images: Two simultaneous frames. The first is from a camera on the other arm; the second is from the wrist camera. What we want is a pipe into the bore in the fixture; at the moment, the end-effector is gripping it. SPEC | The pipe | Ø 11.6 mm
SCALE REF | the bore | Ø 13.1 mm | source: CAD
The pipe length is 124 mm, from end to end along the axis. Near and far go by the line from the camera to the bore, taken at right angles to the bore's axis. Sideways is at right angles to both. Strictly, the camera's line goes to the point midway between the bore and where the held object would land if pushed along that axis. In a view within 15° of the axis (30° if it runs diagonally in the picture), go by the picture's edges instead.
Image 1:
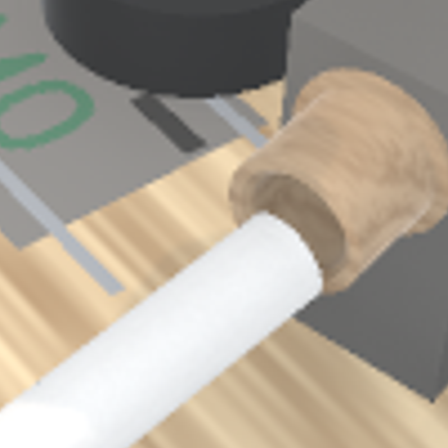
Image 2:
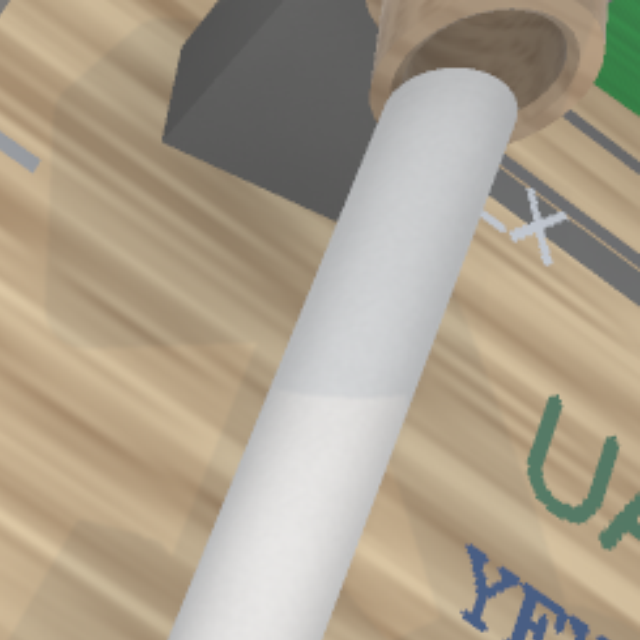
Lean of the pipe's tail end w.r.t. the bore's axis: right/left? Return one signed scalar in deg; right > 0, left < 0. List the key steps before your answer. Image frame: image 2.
Tip at (447, 117)
50 mm back along its center line: (274, 560)
If it were straight, that would be at (394, 579)
The difference has a component of 121.6 px left
At about 12.93 px/mm, that's 121.6 / 12.93 = 9.4 mm
Its tail end leans asin(9.4 / 50) = 11° that way, so its tip points right
Answer: -11

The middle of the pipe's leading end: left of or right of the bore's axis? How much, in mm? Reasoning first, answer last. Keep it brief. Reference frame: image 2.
Tip at (447, 117), bore at (480, 79)
Gap along the axis ≈ 1.2 mm
Pushed straight in, it lands at (448, 107)
Its miss has a component of 29.7 px left
Scale that way ≈ 12.41 px/mm
Offset = 29.7 / 12.41 = 2.4 mm
Answer: left, 2.4 mm

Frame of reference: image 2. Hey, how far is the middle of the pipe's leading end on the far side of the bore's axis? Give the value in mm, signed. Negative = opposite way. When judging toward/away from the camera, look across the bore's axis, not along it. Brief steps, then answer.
Image 2: tip at (447, 117), bore at (480, 79)
Image 1: tip at (285, 255), bore at (293, 226)
Let g be the gap along the axis, d the offset away from image 2's camera, and s the offset to the right in image 2
s ≈ -2.4 mm
In image 2 it looks 2.9 mm out along the axis: 0.69 g + 0.72 d + 0.01 s = 2.9
In image 1 it looks 1.8 mm across the axis (down is positive): 0.93 d + 0.36 s = 1.8
Solving: g = 1.2 mm, d = 2.9 mm
Answer: 2.9

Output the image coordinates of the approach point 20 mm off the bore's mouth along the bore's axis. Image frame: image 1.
(185, 328)

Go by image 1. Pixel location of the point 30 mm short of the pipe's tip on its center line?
(89, 409)

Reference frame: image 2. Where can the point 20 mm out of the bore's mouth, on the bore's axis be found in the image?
(462, 251)

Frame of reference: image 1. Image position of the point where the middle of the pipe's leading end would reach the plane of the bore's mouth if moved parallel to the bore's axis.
(292, 249)
